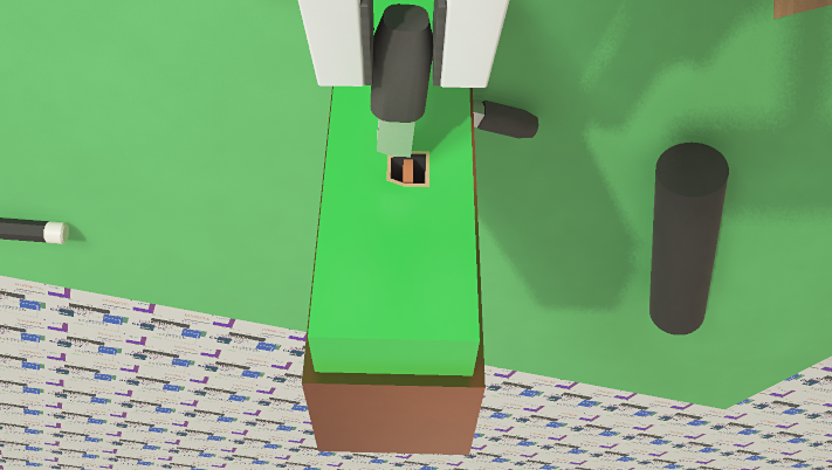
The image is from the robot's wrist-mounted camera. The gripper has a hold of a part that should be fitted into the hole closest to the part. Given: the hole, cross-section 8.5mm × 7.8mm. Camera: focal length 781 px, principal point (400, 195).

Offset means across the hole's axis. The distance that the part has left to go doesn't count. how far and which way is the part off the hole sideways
3.2 mm left
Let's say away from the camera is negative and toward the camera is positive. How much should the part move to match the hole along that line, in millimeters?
+1.8 mm
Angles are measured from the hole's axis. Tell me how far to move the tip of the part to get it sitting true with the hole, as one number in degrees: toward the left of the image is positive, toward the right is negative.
-4°
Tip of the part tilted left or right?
Left
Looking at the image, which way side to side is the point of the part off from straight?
Left
